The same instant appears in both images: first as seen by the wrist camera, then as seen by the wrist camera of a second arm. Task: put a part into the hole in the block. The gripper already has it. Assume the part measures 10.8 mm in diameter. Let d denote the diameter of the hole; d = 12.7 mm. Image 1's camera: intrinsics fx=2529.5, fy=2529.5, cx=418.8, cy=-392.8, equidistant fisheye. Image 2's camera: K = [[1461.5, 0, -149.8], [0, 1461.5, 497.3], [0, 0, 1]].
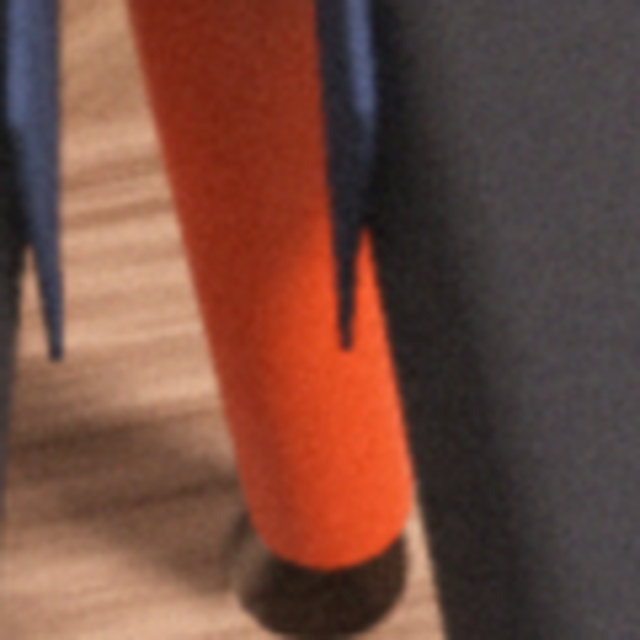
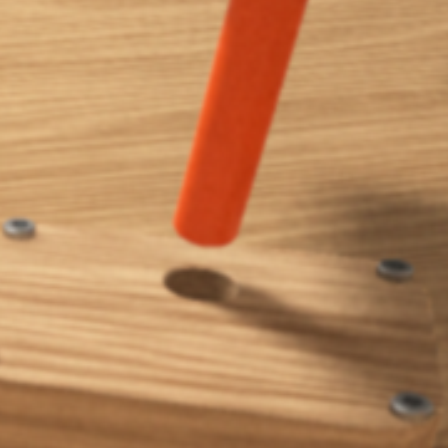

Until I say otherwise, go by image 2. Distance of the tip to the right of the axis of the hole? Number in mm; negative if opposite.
-1

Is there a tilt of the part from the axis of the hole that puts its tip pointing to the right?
no

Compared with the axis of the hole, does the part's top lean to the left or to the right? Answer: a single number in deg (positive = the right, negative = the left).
5

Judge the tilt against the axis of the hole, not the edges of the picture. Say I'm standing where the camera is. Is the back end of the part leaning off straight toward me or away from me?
Toward

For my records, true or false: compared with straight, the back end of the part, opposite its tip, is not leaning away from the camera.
True
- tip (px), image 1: [330, 499]
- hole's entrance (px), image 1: [317, 559]
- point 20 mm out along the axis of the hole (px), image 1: [323, 458]
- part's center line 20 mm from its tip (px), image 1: [293, 320]
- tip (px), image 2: [206, 226]
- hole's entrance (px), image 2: [201, 283]
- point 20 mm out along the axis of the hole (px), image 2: [219, 172]
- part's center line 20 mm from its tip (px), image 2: [233, 126]
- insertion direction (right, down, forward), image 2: [-0.01, 0.81, 0.59]
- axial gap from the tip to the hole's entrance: 11 mm
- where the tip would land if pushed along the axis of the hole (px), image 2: [196, 283]
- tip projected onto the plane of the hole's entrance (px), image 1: [326, 550]

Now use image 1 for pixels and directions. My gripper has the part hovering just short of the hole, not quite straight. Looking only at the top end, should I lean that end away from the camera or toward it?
Toward the camera.
